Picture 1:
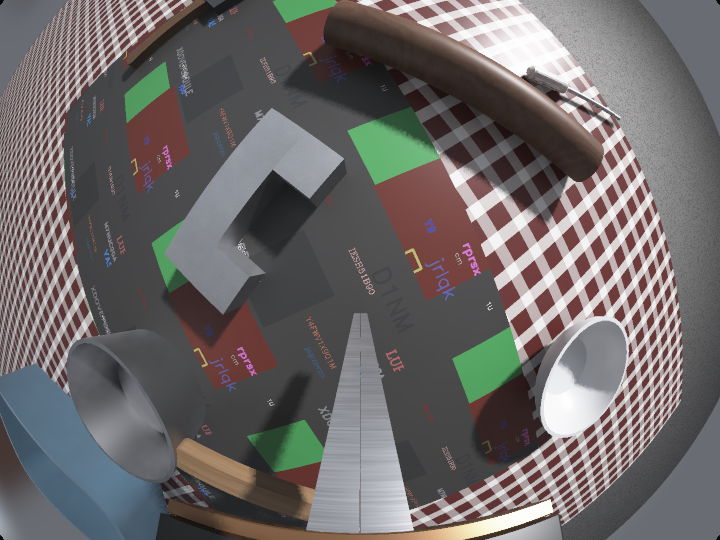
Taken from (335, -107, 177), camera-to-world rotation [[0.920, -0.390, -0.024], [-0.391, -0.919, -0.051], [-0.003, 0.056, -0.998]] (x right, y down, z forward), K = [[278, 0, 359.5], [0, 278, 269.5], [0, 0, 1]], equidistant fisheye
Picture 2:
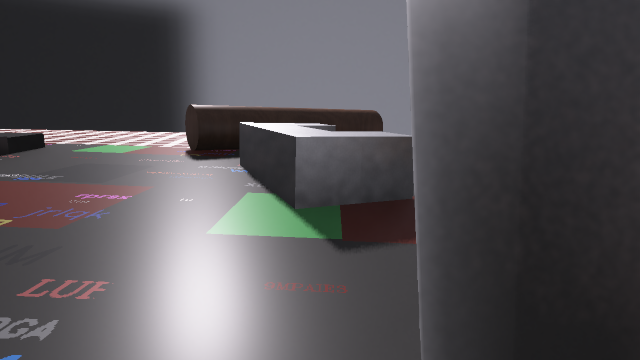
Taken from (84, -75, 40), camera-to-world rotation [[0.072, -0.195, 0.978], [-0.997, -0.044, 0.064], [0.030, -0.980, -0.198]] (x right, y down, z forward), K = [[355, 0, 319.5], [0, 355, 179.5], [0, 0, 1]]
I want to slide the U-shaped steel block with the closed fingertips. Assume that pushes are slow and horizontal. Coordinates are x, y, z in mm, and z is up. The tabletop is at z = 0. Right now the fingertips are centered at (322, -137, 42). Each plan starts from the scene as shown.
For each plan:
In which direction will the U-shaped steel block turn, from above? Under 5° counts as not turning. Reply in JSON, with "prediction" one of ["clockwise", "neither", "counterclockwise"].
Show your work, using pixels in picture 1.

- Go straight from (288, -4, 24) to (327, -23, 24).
Center of mass: (246, 206)
Path: (228, 135) to (292, 131)
Looking along the push, its line passes 45 mm left of the center of mass.
Pushing on the left turns it clockwise.
Answer: {"prediction": "clockwise"}

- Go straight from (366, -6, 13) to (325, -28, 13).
Center of mass: (246, 206)
Path: (344, 95) to (296, 145)
Looking along the push, its line passes 1 mm right of the center of mass.
That leaves almost no lever to turn it.
Answer: {"prediction": "neither"}
